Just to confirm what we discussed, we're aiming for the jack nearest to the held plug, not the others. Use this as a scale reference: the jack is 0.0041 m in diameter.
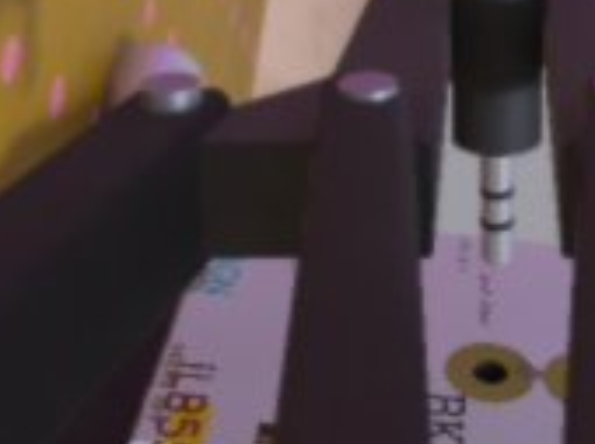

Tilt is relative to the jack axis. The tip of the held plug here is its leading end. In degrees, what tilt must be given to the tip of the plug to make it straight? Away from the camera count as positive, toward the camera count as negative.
+5°
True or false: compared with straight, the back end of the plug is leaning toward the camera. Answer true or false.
false
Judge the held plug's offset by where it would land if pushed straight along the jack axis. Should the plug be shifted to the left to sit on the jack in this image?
No
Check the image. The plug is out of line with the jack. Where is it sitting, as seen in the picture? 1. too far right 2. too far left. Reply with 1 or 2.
2
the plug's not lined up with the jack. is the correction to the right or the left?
to the right
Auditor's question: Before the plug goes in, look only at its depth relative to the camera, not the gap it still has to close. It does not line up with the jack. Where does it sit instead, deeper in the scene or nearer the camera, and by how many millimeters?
Nearer the camera, 1.5 mm
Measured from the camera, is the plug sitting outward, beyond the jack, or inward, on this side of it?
Inward
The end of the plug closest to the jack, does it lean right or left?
It leans right.
